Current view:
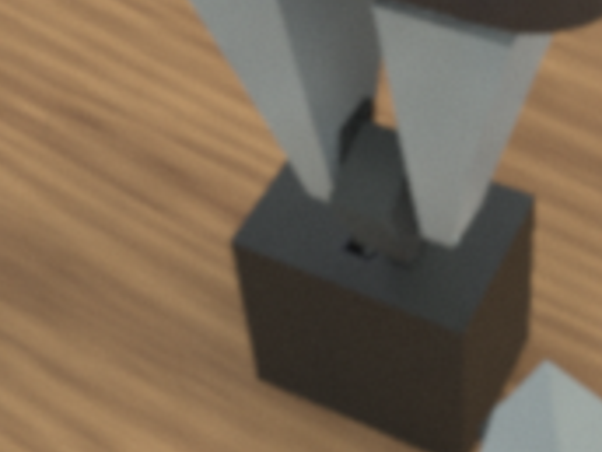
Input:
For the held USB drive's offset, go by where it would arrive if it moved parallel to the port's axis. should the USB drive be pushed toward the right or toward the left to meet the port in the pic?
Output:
toward the left
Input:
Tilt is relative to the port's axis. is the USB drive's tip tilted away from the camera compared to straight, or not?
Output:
yes
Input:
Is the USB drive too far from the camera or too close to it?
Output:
Too close to the camera, by 3.8 mm.
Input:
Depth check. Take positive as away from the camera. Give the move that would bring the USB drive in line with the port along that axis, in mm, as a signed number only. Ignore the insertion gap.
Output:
+3.8
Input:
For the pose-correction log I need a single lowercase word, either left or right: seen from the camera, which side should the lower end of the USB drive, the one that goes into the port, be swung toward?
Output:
left
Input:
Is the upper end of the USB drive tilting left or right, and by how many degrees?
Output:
Left, 11 degrees
